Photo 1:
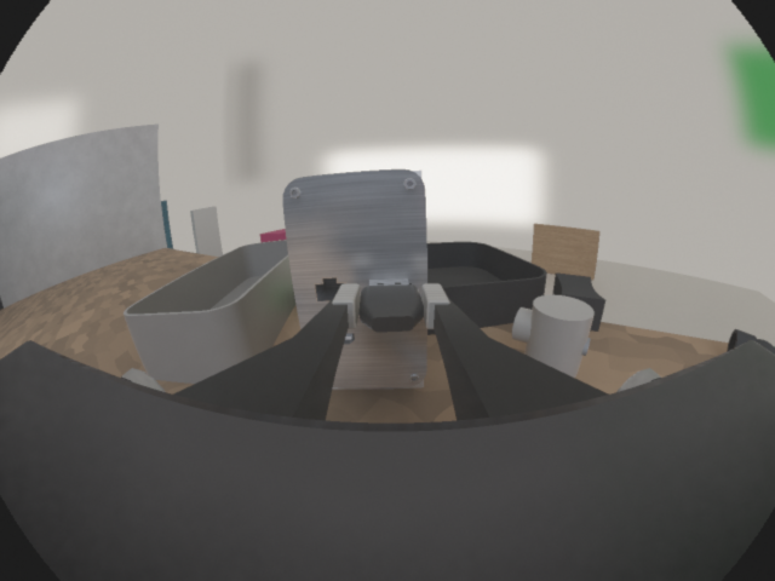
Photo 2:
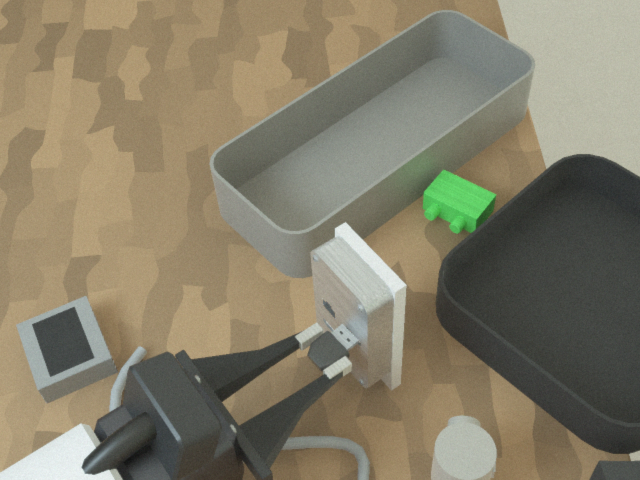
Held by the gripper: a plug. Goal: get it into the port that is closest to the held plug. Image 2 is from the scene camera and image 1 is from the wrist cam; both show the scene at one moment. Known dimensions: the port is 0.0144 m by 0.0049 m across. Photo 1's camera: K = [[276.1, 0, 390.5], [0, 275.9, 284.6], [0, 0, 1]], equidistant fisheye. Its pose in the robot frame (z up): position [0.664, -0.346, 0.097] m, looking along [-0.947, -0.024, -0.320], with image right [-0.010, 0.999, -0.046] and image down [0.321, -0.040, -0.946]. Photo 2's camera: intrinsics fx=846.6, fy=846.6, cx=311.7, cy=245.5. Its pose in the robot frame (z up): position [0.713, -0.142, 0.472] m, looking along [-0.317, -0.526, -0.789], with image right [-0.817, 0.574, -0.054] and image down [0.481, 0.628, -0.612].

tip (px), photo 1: [388, 284]
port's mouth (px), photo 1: [392, 289]
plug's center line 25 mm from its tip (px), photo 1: [392, 320]
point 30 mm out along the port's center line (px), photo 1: [392, 326]
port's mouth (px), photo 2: [353, 336]
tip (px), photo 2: [351, 333]
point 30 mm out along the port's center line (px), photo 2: [310, 364]
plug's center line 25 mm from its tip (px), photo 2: [316, 361]
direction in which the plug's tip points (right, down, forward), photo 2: [0.77, -0.58, 0.26]
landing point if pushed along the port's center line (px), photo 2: [352, 332]
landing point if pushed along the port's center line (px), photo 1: [388, 283]
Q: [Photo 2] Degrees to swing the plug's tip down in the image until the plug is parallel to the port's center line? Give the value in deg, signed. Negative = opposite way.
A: 6
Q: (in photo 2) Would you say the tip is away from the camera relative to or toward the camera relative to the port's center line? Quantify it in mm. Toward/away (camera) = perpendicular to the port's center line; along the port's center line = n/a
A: toward, 1.6 mm
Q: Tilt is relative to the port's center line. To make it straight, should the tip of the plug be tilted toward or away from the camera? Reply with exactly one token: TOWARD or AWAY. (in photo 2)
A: AWAY
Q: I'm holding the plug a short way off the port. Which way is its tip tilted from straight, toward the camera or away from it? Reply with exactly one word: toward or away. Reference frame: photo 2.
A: toward
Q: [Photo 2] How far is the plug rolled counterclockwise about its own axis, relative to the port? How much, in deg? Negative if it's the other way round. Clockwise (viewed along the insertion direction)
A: -2
